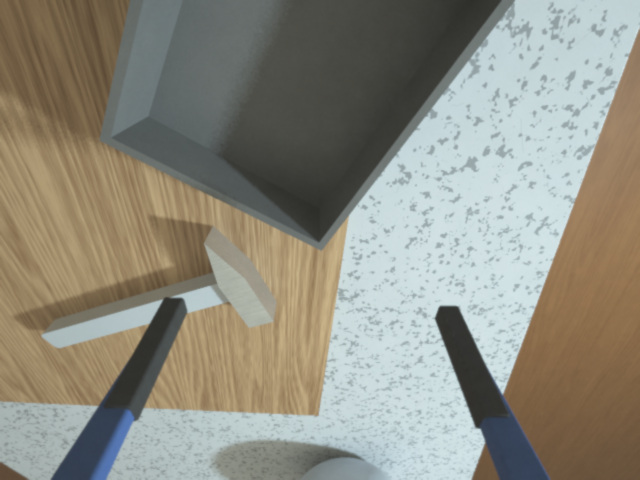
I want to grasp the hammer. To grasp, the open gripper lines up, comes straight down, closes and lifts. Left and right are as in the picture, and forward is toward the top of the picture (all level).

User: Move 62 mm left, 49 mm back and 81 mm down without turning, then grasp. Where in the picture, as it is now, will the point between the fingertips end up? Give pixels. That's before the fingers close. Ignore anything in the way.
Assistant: (227, 269)

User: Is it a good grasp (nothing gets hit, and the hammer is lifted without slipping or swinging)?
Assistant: Yes

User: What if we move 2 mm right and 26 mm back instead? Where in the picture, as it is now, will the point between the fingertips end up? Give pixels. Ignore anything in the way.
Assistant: (318, 348)

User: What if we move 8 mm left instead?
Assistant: (292, 308)

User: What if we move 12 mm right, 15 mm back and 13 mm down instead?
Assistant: (339, 309)

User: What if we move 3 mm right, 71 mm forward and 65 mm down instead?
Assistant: (320, 88)
